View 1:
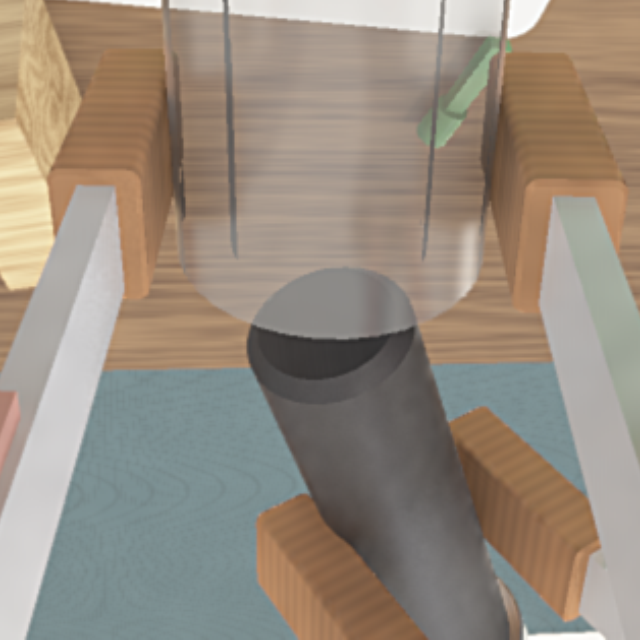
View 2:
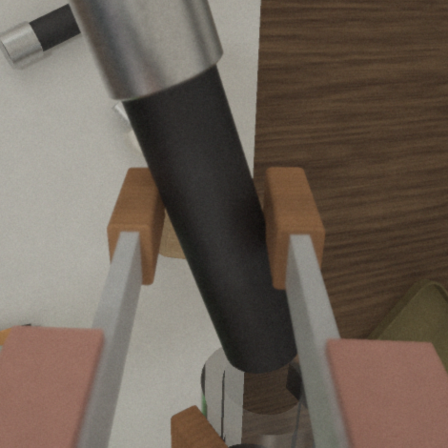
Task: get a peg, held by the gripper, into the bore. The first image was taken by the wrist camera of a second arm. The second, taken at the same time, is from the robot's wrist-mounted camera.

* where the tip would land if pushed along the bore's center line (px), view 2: (261, 381)
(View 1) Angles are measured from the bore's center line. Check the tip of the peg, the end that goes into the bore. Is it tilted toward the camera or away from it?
Toward the camera
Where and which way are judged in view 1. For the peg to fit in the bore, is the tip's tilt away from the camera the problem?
No
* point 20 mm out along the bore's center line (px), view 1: (325, 367)
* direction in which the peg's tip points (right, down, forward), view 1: [-0.31, -0.74, -0.60]
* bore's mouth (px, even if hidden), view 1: (328, 238)
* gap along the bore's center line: 1.3 cm
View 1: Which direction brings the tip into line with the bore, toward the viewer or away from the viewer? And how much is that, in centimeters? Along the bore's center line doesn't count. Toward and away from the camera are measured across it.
0.0 cm
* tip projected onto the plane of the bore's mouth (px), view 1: (326, 236)
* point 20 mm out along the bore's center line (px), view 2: (266, 329)
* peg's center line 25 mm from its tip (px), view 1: (370, 437)
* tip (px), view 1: (325, 321)
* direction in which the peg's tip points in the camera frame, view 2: [0.35, 0.83, 0.42]
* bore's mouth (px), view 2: (262, 381)
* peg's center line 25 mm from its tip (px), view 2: (239, 278)
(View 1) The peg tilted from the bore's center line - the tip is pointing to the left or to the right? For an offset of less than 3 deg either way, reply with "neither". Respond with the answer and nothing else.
left
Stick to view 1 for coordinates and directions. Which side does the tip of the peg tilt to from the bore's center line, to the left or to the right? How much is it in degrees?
15 deg left
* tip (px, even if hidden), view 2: (264, 348)
